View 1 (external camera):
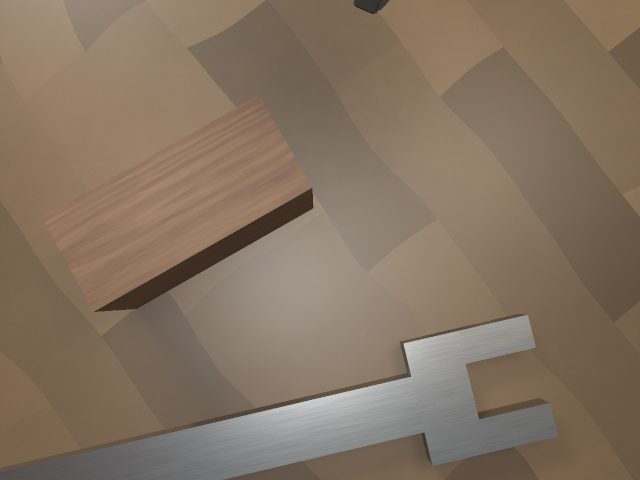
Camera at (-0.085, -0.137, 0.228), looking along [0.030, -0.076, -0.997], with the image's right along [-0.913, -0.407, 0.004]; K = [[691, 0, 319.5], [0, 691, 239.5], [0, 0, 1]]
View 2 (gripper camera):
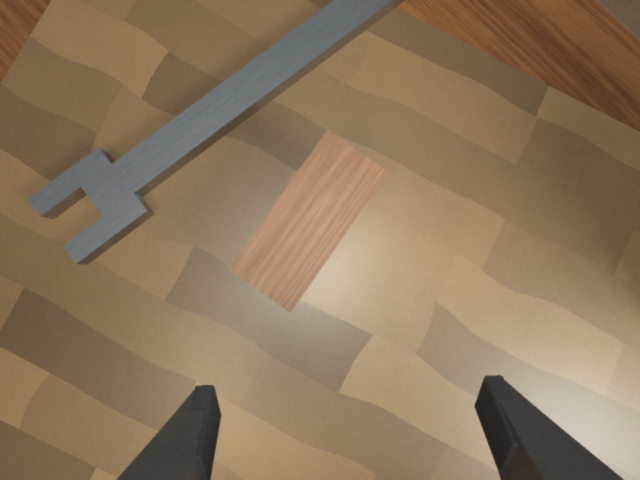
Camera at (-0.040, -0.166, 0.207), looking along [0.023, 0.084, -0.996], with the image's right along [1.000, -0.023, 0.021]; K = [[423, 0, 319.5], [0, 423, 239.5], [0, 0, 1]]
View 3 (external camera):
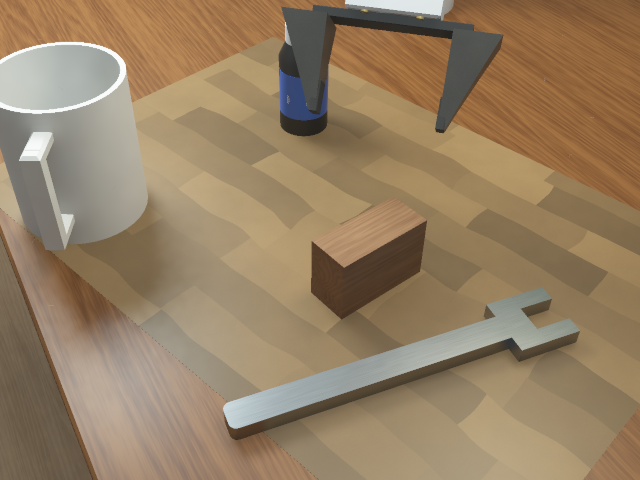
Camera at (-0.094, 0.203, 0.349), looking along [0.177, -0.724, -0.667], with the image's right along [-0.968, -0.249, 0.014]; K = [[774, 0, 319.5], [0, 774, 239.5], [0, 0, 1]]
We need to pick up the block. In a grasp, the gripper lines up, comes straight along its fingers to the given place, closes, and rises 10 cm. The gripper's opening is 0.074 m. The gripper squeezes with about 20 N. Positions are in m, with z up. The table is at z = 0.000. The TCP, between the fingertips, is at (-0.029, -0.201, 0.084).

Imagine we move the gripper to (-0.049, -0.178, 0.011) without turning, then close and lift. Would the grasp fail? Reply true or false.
true

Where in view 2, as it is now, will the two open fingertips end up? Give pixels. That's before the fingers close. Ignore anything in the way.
(210, 303) and (371, 298)

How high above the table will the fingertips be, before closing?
0.011 m

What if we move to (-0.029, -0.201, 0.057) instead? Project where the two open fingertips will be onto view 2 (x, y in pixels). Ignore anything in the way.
(235, 377) and (447, 370)

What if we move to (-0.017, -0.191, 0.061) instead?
(271, 350) and (487, 343)
